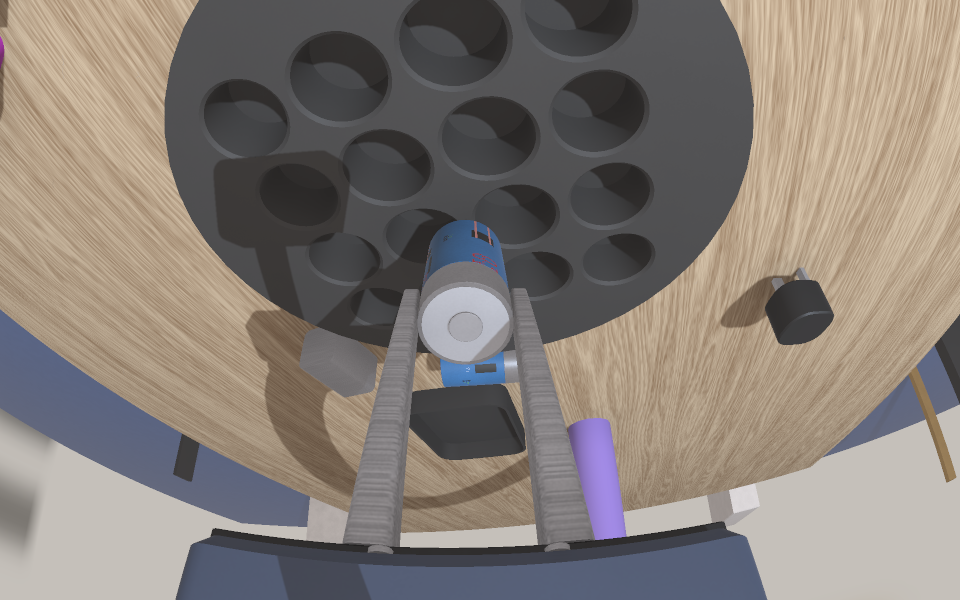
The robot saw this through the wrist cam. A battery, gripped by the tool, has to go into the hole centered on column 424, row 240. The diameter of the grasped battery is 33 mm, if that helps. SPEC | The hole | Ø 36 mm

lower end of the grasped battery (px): (465, 253)
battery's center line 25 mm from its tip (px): (465, 278)
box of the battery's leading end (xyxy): [428, 219, 501, 286]
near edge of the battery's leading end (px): (467, 219)
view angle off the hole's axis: 46 degrees
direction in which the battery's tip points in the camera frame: [-0.03, -0.48, 0.87]
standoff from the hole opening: 6.6 mm
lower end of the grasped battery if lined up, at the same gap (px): (424, 250)
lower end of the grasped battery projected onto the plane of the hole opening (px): (464, 243)

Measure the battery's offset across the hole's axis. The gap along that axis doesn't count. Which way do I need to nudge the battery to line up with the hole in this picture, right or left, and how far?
Left, 18.5 mm

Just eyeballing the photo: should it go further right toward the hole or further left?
It should go further left.

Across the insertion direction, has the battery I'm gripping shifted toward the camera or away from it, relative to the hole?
It has shifted away from the camera.

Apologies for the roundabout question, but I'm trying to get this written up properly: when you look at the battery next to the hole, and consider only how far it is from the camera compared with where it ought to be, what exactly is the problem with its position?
It's too far from the camera

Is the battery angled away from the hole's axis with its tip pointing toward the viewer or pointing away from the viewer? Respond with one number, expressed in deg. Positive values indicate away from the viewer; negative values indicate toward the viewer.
24

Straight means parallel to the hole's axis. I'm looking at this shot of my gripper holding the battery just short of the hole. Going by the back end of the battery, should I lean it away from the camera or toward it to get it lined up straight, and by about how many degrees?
Away from the camera, 24°
